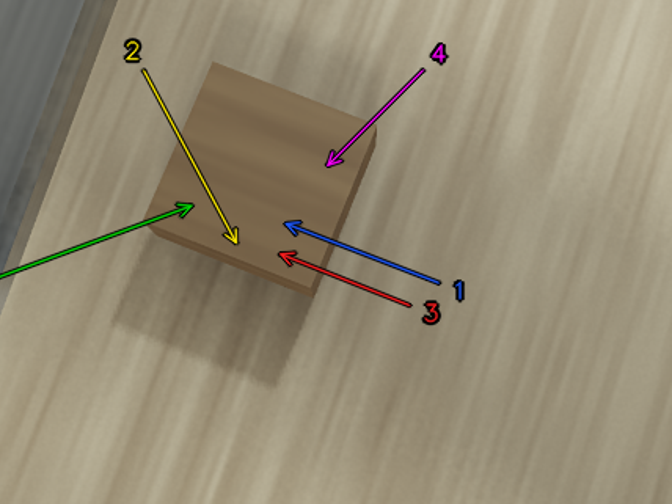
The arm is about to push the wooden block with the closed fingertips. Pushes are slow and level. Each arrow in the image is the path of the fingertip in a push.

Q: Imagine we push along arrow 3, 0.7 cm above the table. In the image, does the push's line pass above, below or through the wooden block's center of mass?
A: Below it

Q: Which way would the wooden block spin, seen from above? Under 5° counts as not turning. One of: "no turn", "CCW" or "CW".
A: CW
